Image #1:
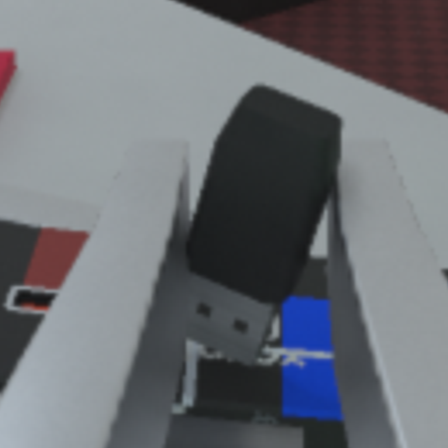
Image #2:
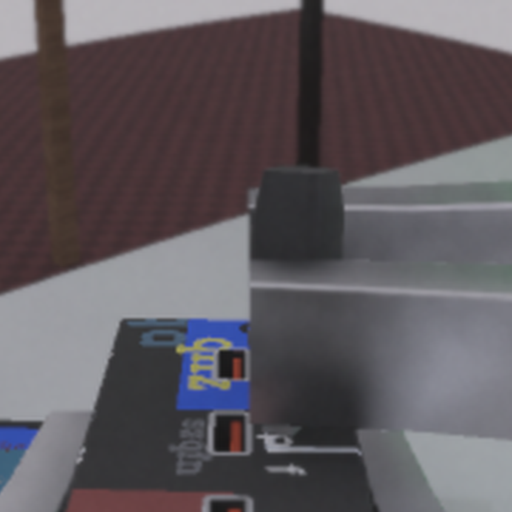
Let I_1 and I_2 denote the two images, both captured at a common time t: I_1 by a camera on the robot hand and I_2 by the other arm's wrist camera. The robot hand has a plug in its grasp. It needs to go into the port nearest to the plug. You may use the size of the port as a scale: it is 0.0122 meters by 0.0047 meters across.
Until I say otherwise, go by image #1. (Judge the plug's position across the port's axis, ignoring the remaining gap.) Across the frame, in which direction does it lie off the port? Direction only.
left
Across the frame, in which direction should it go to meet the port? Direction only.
right
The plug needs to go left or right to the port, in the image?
Right
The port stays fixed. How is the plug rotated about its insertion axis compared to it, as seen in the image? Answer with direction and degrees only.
clockwise 19 degrees
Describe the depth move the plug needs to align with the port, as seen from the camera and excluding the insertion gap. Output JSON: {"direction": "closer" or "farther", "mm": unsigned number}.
{"direction": "farther", "mm": 9}
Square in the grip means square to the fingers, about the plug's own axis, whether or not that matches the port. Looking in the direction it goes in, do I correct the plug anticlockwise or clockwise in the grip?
anticlockwise
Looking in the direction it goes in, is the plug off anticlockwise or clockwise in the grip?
clockwise
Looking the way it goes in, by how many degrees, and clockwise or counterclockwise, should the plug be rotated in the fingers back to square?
It should be rotated 20° counterclockwise back to square.
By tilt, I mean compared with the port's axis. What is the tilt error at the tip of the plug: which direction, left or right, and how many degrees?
Left, 9°
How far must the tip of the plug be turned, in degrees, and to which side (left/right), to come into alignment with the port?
9 degrees, right
